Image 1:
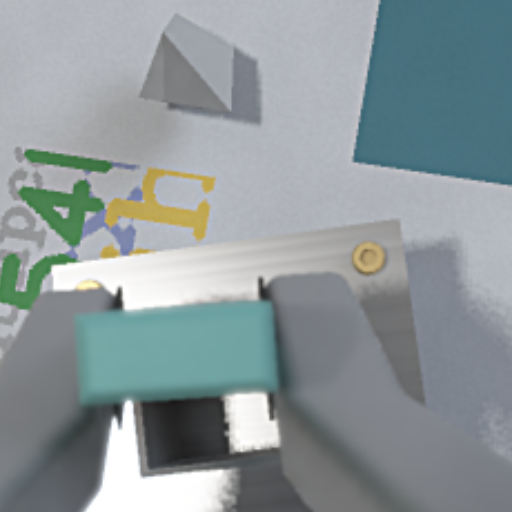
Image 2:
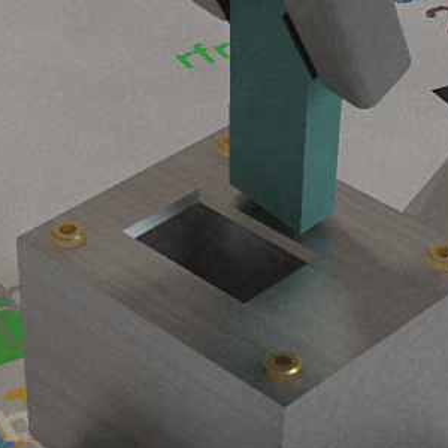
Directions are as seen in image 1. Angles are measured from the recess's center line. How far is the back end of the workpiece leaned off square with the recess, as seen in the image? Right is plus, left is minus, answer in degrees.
5.7°

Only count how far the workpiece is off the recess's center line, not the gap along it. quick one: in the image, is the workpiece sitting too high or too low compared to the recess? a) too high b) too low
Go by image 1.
a

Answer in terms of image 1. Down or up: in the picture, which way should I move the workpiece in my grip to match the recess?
down

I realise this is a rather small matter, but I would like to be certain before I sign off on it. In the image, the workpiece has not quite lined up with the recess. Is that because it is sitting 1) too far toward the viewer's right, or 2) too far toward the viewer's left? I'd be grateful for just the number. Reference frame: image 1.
2

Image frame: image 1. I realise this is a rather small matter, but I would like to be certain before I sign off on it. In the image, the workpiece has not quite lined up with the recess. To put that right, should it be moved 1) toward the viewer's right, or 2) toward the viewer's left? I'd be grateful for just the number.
1

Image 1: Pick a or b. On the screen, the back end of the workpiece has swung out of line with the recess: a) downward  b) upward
a

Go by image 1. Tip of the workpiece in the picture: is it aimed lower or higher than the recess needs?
higher

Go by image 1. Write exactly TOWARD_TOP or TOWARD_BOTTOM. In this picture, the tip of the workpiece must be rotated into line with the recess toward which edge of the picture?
TOWARD_BOTTOM

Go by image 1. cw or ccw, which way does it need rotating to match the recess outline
ccw
